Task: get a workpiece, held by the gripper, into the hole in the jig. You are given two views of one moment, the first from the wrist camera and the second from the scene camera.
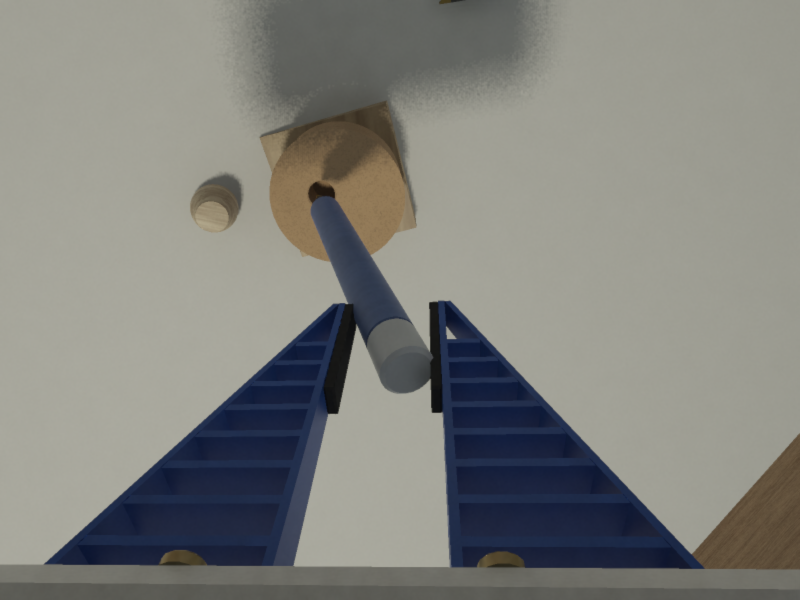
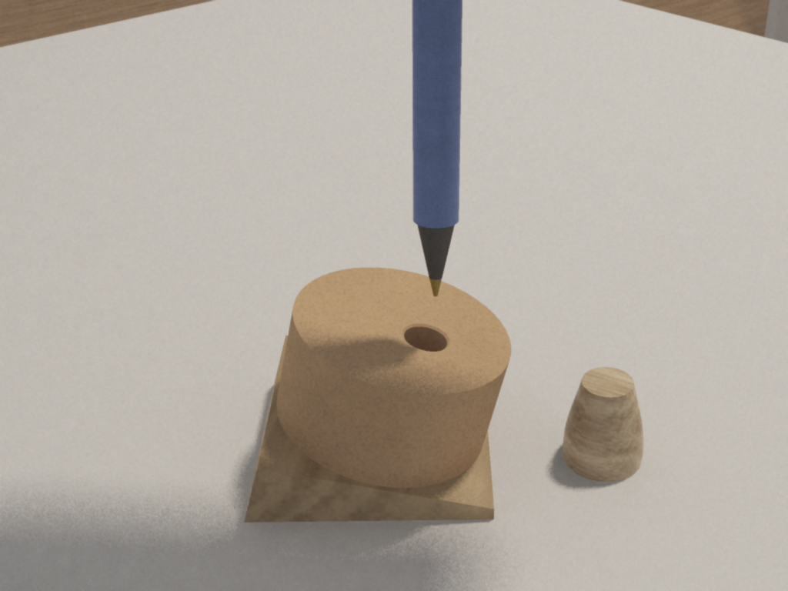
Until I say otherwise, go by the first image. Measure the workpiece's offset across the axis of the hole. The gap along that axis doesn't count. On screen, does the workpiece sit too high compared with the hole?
Yes

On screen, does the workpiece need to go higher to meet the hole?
No

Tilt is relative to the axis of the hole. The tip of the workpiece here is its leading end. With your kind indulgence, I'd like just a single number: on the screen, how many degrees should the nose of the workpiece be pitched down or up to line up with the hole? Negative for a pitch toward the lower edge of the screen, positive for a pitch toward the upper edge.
-3°

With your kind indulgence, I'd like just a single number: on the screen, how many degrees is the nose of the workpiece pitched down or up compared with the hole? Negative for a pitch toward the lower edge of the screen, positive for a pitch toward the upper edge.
+3°

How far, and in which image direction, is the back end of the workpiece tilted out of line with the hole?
13° to the right

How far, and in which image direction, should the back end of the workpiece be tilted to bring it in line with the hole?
13° to the left
